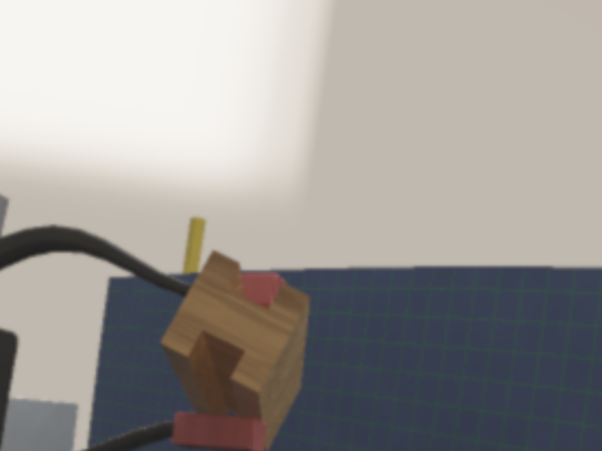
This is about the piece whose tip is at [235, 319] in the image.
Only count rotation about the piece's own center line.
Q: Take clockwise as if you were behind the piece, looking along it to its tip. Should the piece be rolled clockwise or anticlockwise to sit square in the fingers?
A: Clockwise
